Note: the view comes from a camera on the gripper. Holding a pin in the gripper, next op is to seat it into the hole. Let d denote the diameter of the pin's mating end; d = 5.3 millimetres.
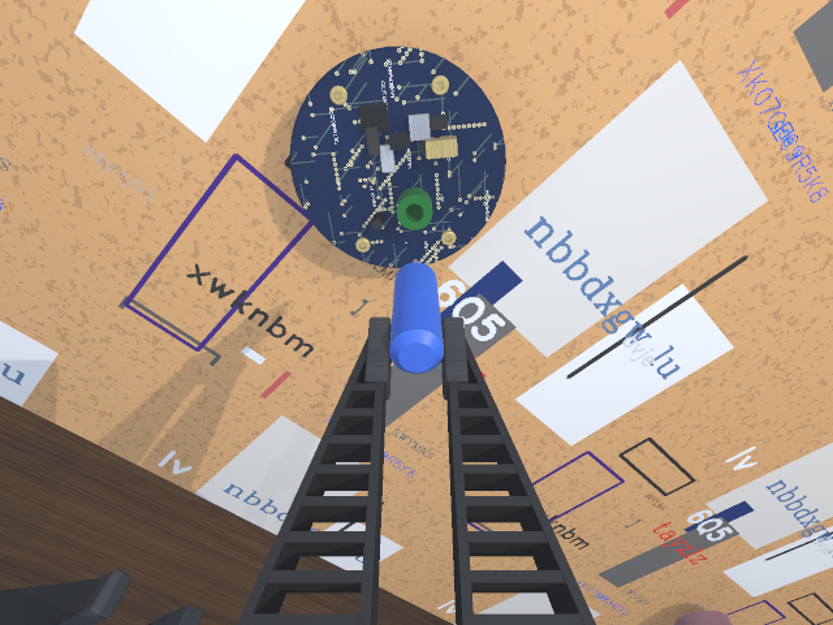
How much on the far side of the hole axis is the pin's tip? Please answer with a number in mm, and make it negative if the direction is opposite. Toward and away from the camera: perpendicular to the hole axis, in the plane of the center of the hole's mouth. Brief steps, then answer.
Tip at [415, 260], hole at [414, 213]
Gap along the axis ≈ 34.2 mm
Pushed straight in, it lands at [415, 221]
Its miss has a component of 8.4 px away from the camera
Scale that way ≈ 2.61 px/mm
Offset = 8.4 / 2.61 = 3.2 mm
Answer: 3.2
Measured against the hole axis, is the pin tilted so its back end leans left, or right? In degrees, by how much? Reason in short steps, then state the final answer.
Tip at [415, 260]
50 mm back along its center line: [416, 357]
If it were straight, that would be at [415, 359]
The difference has a component of 1.6 px right
At about 4.74 px/mm, that's 1.6 / 4.74 = 0.3 mm
Its back end leans asin(0.3 / 50) = 0° that way
Answer: 0°
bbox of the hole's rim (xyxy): [405, 203, 423, 221]
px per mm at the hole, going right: 2.7
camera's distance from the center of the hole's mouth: 16.9 cm
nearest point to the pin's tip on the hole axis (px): [414, 250]
